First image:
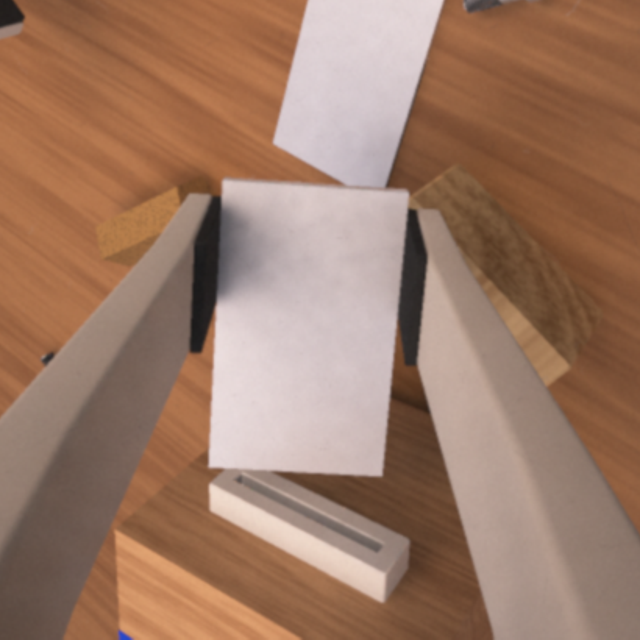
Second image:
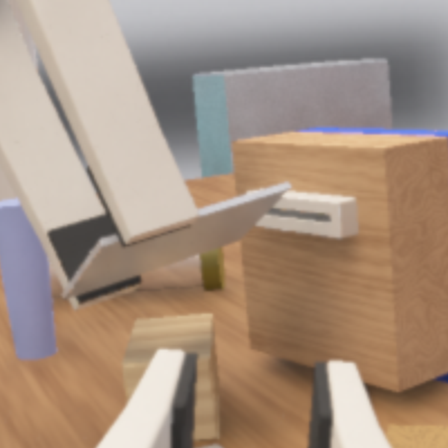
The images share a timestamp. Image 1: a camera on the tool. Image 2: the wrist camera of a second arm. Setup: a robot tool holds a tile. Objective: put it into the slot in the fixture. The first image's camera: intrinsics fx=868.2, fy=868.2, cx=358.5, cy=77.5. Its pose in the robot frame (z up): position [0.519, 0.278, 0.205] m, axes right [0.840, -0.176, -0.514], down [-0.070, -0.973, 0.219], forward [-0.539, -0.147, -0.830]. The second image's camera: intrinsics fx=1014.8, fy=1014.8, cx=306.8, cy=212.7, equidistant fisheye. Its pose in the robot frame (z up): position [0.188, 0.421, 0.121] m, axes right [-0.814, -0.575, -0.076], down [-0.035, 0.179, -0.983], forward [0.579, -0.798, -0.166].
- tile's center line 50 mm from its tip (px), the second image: [134, 254]
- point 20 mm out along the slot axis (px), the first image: [307, 438]
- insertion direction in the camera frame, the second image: [0.76, -0.16, 0.63]
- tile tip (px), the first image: [295, 469]
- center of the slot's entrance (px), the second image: [290, 214]
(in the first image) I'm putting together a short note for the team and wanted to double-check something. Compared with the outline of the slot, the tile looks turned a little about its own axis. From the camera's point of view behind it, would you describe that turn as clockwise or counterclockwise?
Counterclockwise
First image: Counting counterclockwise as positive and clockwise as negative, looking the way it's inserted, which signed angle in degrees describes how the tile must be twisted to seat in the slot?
-32.1°
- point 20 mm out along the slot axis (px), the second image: [243, 224]
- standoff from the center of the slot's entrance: 12.8 mm
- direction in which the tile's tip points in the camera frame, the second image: [0.75, -0.25, 0.62]
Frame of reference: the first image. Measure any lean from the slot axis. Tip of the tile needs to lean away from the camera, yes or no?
Yes
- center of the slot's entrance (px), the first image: [306, 510]
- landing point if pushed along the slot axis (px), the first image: [294, 515]
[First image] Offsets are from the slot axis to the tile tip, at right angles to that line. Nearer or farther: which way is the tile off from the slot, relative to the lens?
Nearer
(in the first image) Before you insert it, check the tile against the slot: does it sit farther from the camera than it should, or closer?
Closer
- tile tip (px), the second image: [262, 212]
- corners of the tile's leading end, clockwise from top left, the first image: [209, 462], [381, 471], [381, 477], [208, 467]
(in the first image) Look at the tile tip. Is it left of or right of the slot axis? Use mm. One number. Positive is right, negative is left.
-2.6
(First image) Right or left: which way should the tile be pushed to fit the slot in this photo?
It should be pushed to the right.
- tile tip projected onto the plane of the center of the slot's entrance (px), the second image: [292, 206]
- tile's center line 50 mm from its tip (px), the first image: [310, 266]
